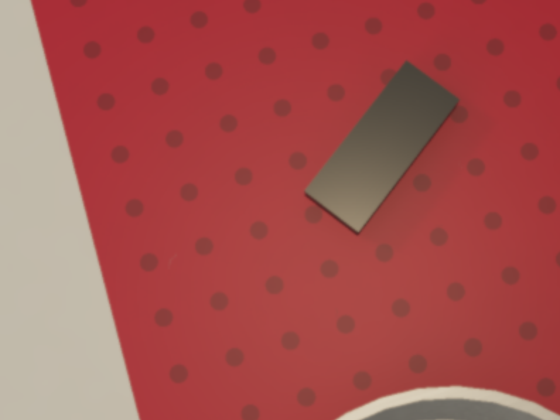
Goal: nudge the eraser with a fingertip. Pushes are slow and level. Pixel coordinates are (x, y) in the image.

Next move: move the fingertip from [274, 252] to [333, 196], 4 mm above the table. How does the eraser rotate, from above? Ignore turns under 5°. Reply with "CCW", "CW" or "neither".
neither
